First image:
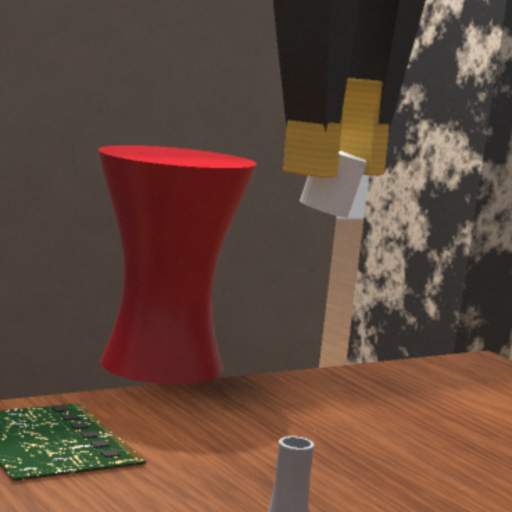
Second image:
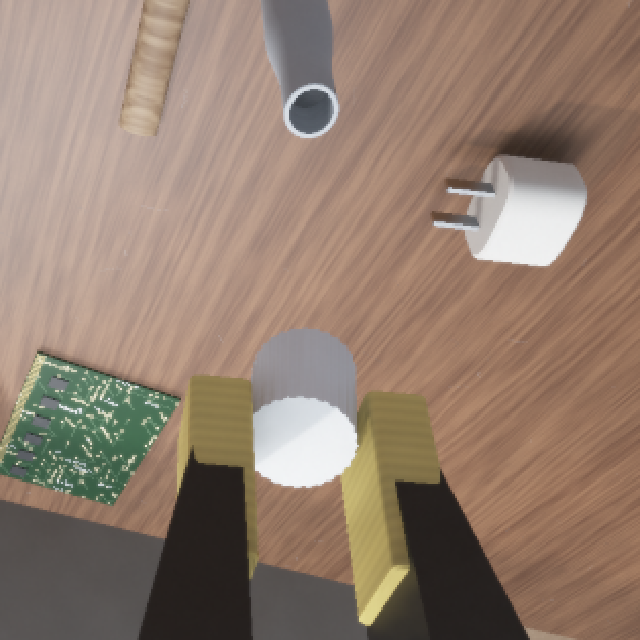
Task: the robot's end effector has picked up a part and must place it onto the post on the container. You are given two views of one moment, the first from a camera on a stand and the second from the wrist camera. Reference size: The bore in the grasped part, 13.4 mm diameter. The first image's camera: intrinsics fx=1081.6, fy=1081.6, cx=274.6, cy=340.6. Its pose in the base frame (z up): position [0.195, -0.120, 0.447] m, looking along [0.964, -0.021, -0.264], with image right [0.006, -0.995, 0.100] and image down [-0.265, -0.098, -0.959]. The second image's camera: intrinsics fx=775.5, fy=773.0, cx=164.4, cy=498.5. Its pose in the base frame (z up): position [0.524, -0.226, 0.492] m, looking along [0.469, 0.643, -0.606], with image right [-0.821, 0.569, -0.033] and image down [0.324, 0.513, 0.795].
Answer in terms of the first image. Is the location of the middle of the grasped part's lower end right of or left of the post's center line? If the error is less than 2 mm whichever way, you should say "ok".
ok

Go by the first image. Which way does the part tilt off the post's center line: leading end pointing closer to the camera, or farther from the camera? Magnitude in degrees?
closer, 1°

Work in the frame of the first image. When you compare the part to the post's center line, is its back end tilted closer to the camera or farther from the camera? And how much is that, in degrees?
farther, 1°

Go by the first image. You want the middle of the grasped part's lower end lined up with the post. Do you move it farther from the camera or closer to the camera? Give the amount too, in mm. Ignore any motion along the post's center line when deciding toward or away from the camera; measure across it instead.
closer, 8.6 mm

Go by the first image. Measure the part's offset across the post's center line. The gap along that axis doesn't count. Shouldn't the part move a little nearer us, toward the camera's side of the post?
Yes

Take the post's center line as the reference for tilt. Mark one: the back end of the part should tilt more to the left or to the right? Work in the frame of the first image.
left
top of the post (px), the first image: (296, 442)
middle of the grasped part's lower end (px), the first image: (323, 208)
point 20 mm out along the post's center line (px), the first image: (302, 388)
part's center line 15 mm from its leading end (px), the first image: (338, 166)
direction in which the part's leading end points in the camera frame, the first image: [-0.31, 0.92, 0.24]
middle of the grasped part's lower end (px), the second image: (303, 372)
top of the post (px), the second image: (311, 112)
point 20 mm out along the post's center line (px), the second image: (319, 158)
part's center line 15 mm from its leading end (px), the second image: (299, 426)
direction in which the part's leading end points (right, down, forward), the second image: [0.16, -0.67, 0.72]
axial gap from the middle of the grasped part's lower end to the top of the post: 81.4 mm
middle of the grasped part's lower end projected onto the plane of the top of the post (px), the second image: (276, 129)
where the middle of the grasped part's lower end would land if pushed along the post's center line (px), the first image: (298, 434)
